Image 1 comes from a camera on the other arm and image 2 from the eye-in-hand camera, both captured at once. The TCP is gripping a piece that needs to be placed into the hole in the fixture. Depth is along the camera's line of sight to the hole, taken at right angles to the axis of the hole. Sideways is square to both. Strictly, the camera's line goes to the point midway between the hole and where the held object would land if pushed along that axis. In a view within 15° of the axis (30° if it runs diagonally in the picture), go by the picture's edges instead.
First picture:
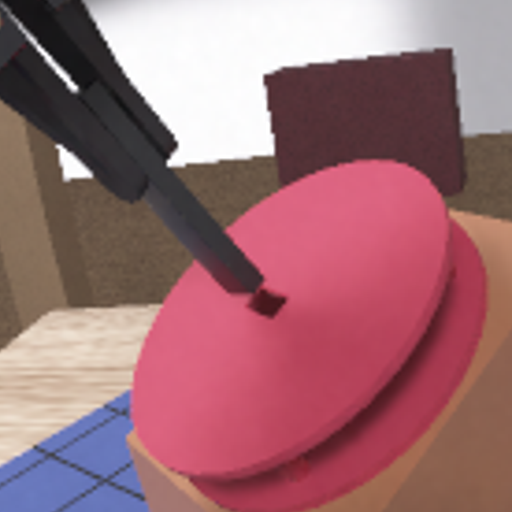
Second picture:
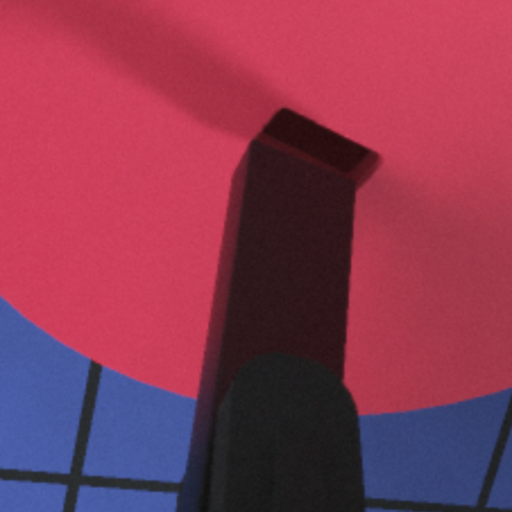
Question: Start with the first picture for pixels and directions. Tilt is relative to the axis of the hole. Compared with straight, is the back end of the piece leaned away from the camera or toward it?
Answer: Away from the camera

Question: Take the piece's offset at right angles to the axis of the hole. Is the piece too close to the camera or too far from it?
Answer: Too far

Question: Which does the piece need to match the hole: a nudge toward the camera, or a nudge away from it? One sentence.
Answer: It needs a nudge toward the camera.

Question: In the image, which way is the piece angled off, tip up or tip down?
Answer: Tip down

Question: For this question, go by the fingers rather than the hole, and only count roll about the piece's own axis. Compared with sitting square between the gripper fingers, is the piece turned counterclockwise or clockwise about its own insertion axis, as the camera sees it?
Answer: Clockwise

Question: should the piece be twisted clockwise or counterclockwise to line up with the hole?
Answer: clockwise

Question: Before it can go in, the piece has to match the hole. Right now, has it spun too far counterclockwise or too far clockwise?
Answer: counterclockwise
